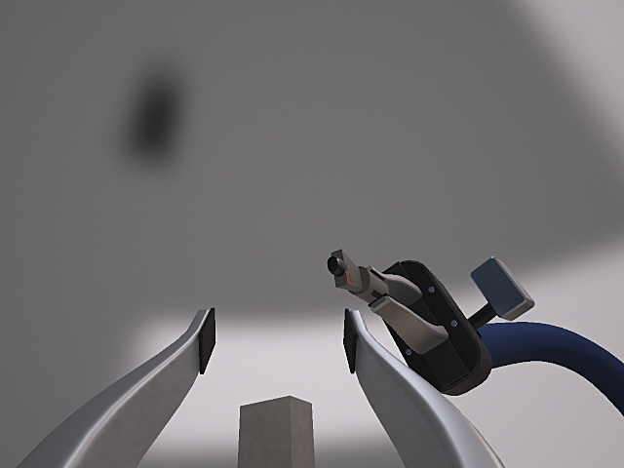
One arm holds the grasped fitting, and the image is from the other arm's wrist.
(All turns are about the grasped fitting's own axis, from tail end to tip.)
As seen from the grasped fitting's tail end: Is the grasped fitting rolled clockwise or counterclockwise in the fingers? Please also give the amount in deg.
17 deg counterclockwise
